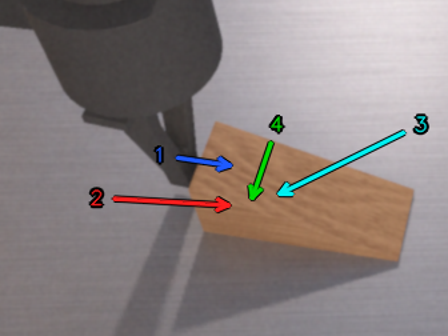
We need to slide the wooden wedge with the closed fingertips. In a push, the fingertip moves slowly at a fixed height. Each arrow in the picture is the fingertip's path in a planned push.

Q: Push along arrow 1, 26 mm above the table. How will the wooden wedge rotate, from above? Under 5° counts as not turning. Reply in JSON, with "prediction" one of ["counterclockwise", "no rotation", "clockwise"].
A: {"prediction": "no rotation"}
